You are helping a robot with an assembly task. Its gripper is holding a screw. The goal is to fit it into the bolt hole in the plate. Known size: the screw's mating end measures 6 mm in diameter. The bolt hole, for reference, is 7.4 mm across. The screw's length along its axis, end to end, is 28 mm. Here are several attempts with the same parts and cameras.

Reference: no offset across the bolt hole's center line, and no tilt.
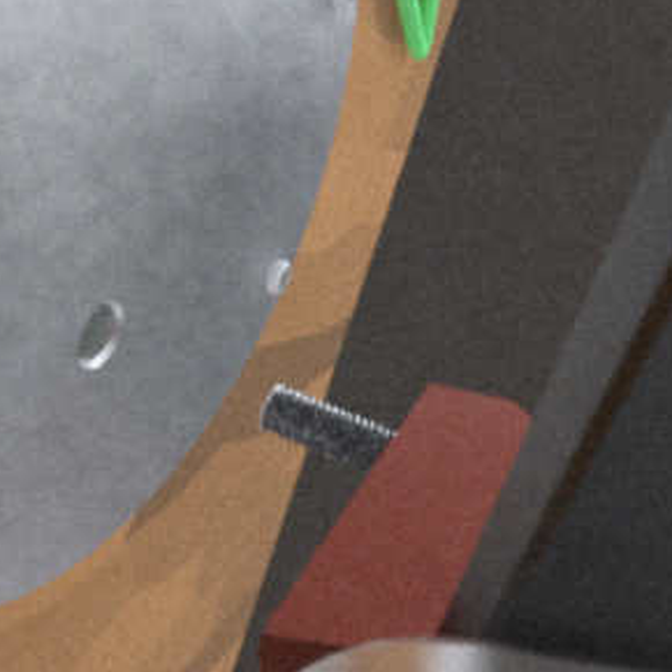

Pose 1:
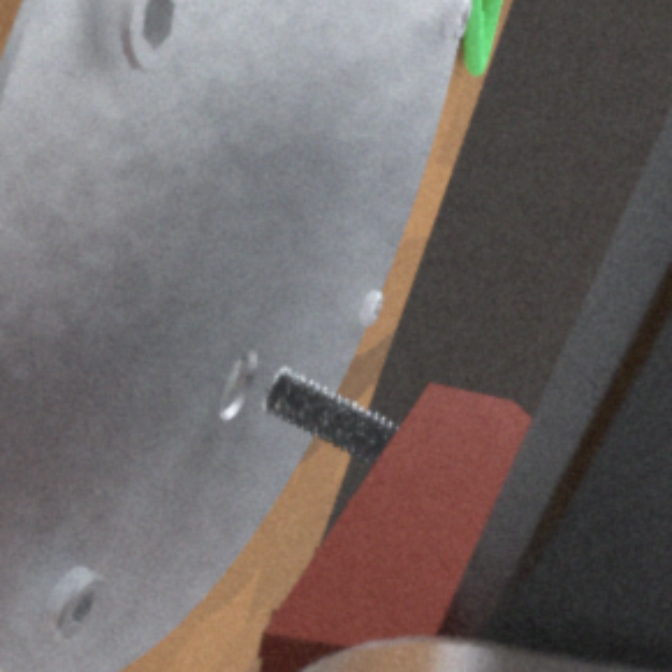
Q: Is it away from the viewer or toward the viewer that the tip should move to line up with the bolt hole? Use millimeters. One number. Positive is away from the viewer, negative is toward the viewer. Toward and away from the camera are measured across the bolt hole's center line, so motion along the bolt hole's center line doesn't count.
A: -1

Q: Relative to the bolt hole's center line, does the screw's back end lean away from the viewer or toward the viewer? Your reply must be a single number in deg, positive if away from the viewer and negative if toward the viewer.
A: 1.2

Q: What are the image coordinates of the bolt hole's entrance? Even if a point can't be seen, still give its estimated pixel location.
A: (239, 385)

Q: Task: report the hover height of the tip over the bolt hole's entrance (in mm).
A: 4 mm

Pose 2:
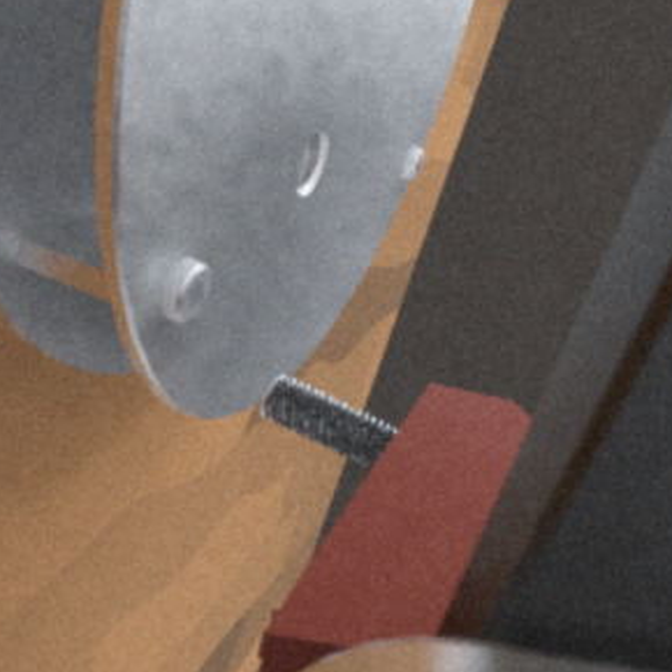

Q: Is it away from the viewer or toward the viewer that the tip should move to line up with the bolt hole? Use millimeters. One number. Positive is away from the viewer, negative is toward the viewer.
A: 10

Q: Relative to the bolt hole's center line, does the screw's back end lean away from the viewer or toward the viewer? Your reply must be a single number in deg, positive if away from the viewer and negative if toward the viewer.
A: -1.2

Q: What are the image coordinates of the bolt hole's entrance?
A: (312, 163)

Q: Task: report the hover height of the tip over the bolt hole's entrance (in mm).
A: 9 mm

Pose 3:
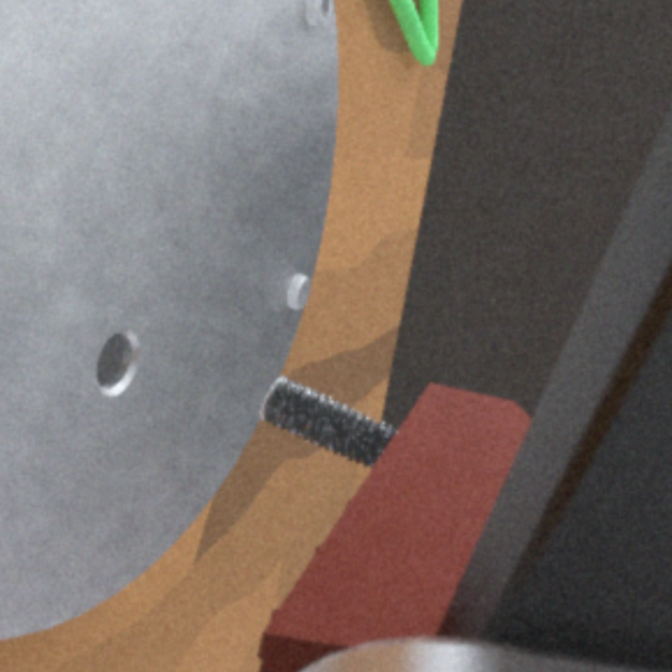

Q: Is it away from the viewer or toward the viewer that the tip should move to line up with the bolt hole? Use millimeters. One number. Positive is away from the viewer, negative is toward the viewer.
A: 5

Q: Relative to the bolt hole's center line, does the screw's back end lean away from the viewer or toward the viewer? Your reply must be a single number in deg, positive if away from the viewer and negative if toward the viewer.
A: 7.9

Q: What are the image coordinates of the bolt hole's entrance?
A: (118, 362)

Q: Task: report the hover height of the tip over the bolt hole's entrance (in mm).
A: 23 mm

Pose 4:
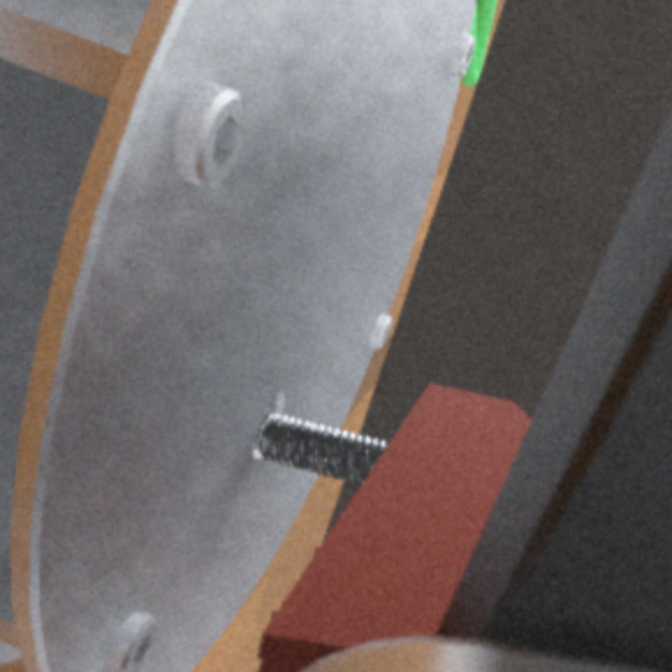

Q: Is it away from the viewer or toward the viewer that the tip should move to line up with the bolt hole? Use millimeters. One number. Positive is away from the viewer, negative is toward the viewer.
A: 1

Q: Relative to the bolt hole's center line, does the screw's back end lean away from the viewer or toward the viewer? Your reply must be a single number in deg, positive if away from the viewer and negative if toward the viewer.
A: -6.4

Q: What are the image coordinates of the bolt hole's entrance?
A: (268, 425)

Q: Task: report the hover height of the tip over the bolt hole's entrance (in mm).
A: 1 mm

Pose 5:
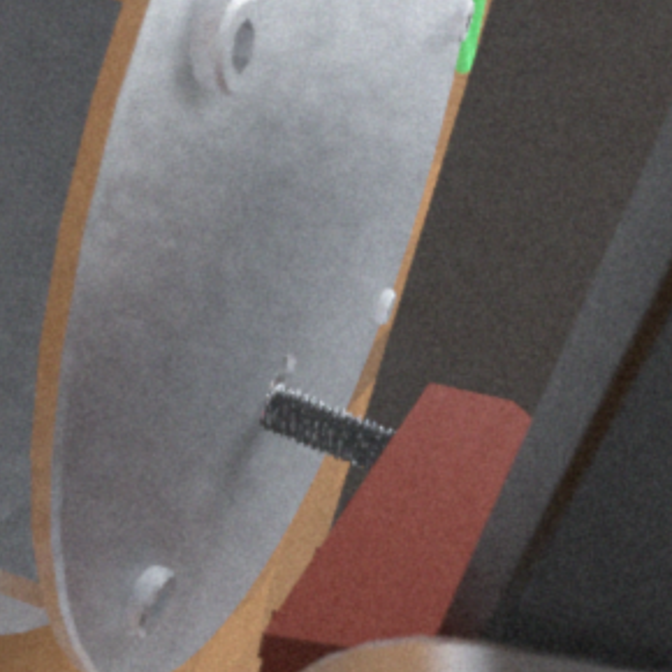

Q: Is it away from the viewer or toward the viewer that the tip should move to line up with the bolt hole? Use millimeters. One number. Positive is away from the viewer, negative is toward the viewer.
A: 3

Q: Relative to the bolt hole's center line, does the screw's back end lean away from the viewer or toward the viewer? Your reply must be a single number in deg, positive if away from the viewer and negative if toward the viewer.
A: 1.3

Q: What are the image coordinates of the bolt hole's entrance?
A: (280, 386)

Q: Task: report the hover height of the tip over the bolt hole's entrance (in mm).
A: 0 mm

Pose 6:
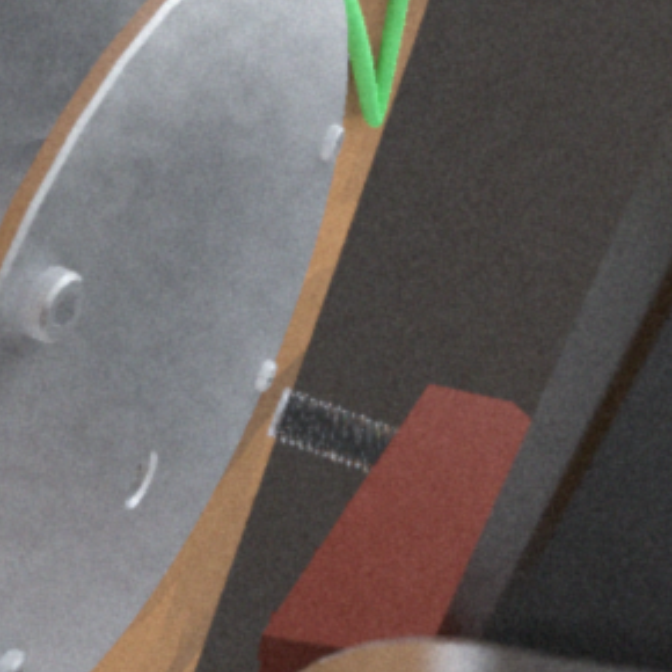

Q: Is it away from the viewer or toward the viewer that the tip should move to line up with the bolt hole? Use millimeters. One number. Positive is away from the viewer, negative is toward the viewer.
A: 30

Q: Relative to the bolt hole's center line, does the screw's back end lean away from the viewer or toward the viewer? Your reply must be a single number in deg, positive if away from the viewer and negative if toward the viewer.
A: 12.9

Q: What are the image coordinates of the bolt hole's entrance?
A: (141, 480)

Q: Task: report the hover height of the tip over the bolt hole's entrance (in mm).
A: 18 mm

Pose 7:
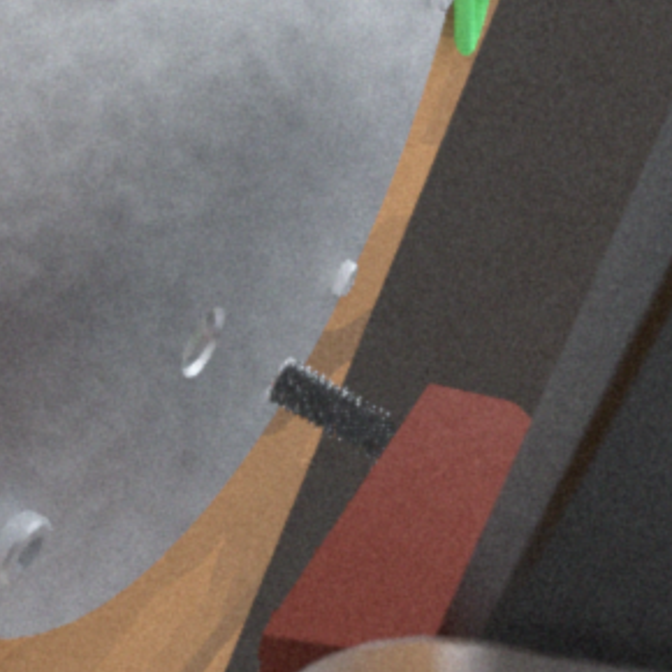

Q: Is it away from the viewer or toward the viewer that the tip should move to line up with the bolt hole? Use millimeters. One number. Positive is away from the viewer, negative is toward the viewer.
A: 0

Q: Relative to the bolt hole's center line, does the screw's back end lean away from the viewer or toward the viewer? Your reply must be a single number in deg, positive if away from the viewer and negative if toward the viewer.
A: 4.5

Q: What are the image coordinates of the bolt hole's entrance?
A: (203, 342)

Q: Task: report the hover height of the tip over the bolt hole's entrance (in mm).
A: 10 mm
